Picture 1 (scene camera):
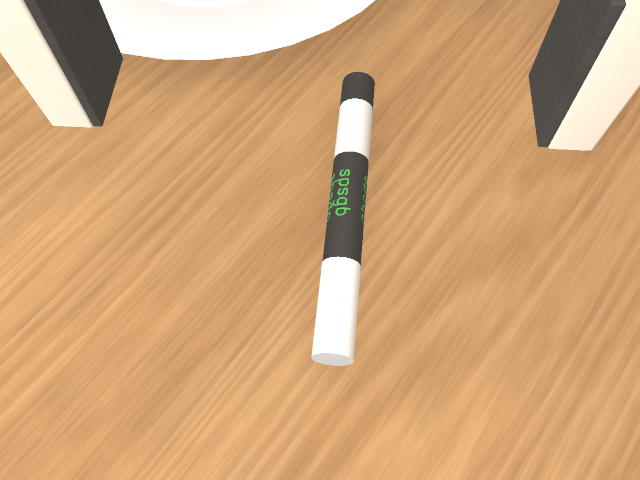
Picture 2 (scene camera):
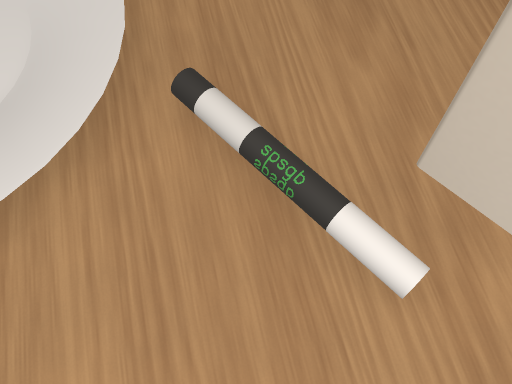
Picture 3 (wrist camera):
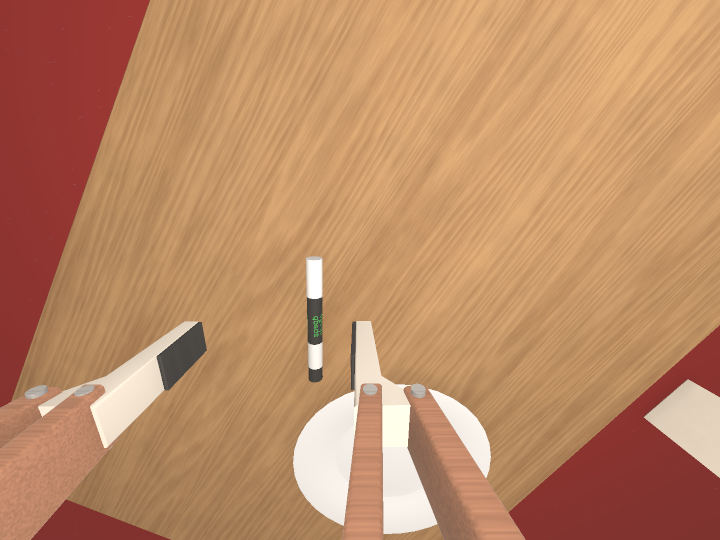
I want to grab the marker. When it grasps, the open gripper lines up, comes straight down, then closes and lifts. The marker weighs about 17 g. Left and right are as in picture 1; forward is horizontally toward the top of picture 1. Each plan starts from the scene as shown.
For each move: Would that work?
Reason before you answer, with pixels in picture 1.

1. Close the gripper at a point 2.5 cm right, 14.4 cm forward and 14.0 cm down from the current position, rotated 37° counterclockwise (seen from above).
Open fingertips: [310, 99] and [431, 38]
Their height above the table: 0.6 cm
Way in: clear.
The fingers overlap it by 1.0 cm from their tips.
They only catch its edge, so the first finger pushes it aside.
Answer: No.

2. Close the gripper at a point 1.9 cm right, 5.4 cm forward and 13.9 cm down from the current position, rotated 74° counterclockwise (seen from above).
Open fingertips: [341, 297] and [392, 154]
Their height above the table: 0.7 cm
Way in: a finger hits the marker at [338, 291].
Answer: No.
